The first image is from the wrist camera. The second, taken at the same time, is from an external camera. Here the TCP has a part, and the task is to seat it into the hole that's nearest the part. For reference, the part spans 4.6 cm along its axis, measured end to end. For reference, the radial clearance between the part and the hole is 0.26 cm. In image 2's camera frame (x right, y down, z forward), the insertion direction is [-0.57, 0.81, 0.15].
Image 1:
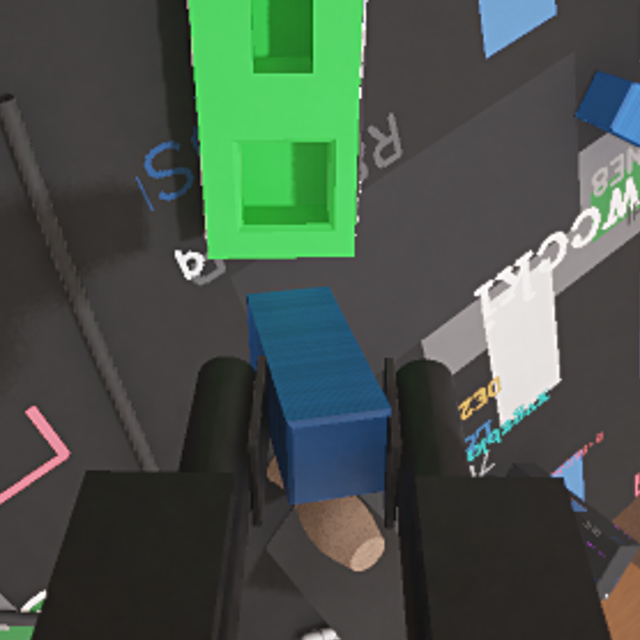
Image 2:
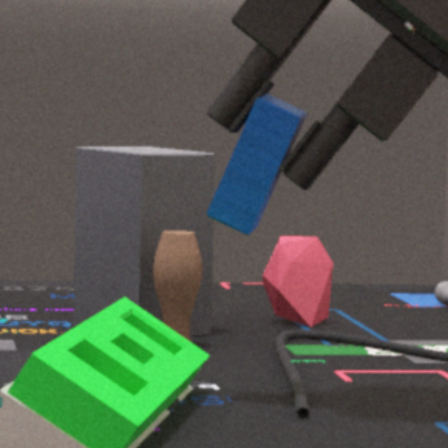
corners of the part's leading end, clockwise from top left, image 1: (250, 295), (323, 288), (323, 351), (253, 359)
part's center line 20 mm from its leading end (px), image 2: (253, 171)

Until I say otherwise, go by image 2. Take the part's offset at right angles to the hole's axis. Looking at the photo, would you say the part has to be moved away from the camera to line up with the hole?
No

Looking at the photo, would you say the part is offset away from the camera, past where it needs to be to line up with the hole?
Yes
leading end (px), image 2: (231, 222)
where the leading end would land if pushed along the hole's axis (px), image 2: (159, 328)
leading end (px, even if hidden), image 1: (288, 324)
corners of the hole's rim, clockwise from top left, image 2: (122, 318), (134, 310), (185, 345), (174, 354)
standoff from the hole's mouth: 4.63 cm
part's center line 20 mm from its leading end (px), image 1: (307, 375)

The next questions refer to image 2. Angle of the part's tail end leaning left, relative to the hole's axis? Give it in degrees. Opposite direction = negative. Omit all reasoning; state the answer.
10
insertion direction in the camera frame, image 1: [-0.04, -0.56, 0.83]

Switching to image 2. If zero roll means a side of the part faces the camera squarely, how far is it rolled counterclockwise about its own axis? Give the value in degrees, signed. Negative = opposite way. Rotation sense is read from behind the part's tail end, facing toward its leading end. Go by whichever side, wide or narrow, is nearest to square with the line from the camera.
-6
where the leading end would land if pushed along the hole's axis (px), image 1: (285, 221)
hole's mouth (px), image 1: (285, 187)

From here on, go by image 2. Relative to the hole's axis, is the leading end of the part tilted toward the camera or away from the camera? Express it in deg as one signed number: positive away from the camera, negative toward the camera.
4

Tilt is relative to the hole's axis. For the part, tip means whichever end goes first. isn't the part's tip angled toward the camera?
no
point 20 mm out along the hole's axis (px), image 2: (185, 286)
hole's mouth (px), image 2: (154, 332)
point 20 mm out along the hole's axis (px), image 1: (286, 224)
